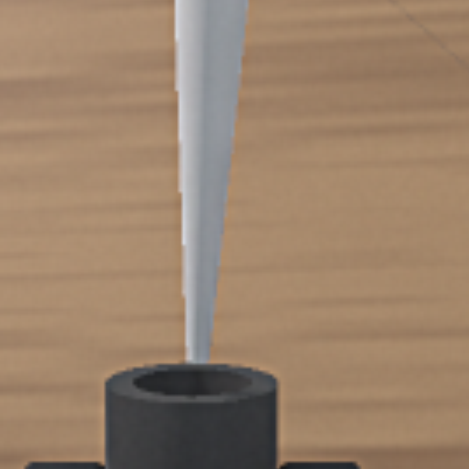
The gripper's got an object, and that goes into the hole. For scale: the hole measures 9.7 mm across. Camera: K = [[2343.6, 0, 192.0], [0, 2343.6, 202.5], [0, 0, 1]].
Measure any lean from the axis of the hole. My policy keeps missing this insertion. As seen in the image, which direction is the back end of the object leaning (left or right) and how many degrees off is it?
Right, 2.2 degrees
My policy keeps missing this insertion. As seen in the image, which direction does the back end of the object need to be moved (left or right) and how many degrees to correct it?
Left, 2.2 degrees
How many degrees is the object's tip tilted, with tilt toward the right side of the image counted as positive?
-2.2°
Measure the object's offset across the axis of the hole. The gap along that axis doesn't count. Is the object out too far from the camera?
No
